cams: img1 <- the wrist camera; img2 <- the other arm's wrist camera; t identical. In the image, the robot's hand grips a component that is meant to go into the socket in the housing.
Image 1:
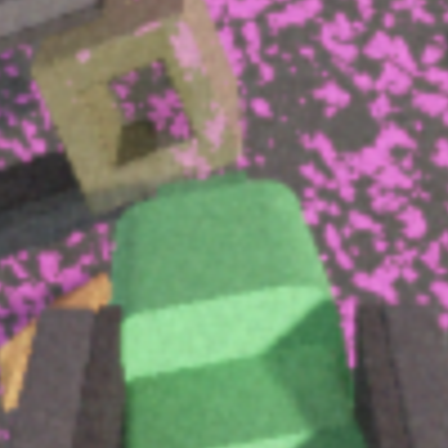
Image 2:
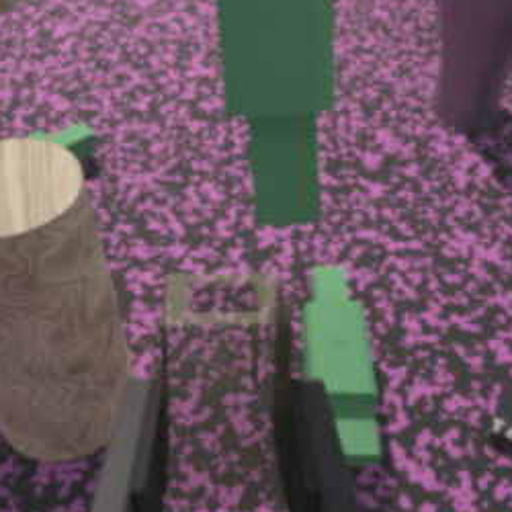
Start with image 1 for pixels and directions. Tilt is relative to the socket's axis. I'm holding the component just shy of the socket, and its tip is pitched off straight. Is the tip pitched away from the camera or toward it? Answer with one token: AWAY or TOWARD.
AWAY
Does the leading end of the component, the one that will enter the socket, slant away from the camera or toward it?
away
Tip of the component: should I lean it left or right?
Right.
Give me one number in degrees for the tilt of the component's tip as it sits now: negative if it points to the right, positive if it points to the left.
+2°
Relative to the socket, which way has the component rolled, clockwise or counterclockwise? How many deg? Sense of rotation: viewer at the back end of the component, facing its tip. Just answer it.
clockwise, 12°
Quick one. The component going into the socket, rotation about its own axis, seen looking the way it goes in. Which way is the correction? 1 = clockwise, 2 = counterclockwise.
2
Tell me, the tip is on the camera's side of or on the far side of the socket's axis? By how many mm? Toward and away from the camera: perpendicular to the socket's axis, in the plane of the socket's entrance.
far side, 8.6 mm
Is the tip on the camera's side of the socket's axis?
no
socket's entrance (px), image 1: (137, 116)
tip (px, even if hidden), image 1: (208, 220)
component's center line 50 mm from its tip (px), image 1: (230, 375)
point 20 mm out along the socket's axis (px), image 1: (129, 169)
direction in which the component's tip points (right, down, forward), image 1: [-0.05, -0.10, 0.99]
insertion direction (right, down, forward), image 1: [-0.01, -0.20, 0.98]
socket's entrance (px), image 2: (224, 296)
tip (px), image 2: (290, 217)
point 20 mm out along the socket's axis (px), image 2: (224, 186)
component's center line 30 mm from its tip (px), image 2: (279, 42)
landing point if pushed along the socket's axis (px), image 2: (287, 282)
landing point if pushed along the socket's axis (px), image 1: (208, 183)
